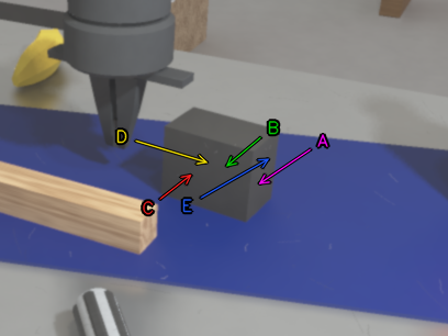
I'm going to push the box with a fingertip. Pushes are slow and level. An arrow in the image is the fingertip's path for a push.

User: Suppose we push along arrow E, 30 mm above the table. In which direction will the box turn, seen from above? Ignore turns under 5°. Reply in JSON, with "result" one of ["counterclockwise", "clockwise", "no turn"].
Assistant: {"result": "counterclockwise"}

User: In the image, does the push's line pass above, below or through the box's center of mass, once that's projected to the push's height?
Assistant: Below it

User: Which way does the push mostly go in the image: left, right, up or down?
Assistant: right
